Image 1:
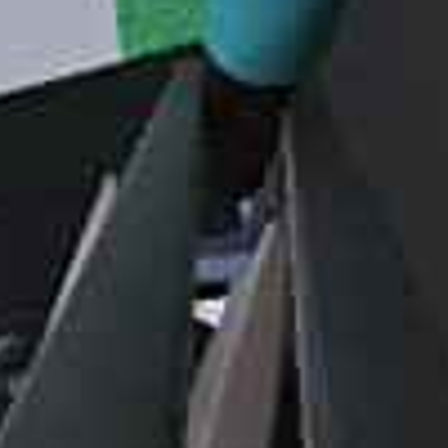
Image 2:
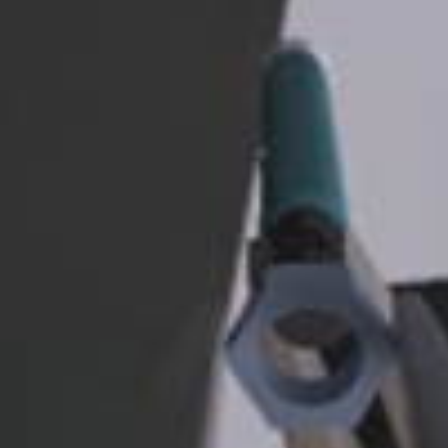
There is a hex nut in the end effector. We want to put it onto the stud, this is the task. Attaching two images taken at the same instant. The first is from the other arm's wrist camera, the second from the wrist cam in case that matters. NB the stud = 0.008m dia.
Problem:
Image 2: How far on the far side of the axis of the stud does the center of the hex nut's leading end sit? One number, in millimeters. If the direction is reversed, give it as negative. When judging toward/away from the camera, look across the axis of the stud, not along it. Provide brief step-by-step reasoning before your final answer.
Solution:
Leading end at (310, 332), stud at (308, 313)
Gap along the axis ≈ 13.5 mm
Pushed straight on, it lands at (307, 287)
Its miss has a component of 25.9 px toward the camera
Scale that way ≈ 9.85 px/mm
Offset = 25.9 / 9.85 = 2.6 mm
Final answer: -2.6
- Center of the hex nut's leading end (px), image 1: (207, 196)
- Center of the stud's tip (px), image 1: (226, 167)
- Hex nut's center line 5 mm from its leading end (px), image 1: (203, 215)
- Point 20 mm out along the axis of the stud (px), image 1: (203, 244)
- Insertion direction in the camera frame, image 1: [0.12, -0.43, -0.90]
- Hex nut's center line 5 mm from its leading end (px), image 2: (310, 351)
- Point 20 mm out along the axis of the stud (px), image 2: (312, 385)
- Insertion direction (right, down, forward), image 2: [-0.03, -0.33, 0.94]
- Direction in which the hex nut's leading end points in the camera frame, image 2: [-0.02, -0.33, 0.95]
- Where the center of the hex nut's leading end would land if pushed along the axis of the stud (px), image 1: (223, 141)
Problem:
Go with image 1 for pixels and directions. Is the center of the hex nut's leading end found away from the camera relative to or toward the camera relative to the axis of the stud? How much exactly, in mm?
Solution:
2.5 mm away
